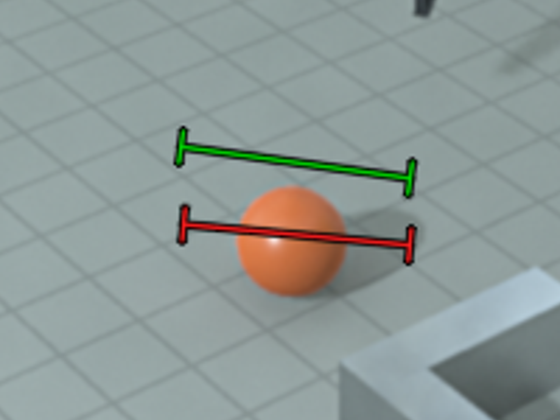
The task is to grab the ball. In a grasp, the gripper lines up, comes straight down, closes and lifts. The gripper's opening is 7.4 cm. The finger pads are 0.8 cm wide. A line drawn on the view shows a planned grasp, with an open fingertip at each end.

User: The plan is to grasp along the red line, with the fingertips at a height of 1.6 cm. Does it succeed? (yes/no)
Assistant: yes
